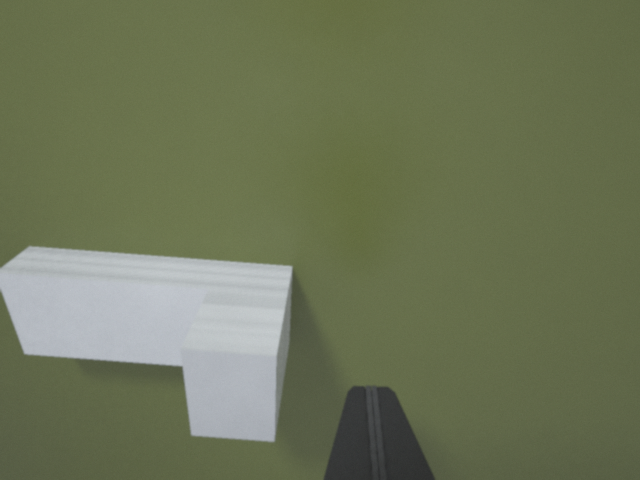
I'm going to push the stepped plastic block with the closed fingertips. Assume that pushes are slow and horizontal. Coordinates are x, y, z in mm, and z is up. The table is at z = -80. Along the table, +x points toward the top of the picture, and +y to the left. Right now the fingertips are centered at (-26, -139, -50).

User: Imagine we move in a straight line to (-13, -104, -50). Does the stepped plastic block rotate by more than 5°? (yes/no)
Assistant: yes

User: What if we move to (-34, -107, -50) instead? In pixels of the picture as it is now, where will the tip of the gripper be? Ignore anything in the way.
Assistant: (246, 409)

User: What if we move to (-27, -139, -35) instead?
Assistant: (375, 448)
